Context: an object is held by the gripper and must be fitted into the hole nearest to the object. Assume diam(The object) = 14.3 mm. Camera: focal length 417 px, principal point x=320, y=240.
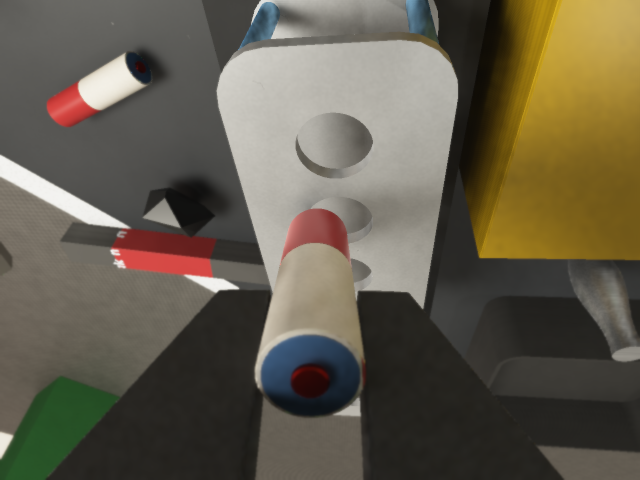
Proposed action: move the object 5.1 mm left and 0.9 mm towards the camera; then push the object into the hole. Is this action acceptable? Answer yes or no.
No. That move goes the wrong way. Swing the object's back end 2° left and 26° away from the camera, pivoting on its tip. Shift the object 5.1 mm right and 0.9 mm towards the camera. Then push it straight in.
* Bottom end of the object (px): x=317, y=236
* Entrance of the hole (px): x=339, y=221
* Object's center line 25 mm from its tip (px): x=314, y=285
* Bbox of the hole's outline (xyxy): [306, 197, 372, 243]
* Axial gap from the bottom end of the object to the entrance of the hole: 4.8 mm
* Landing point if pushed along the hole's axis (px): x=319, y=222
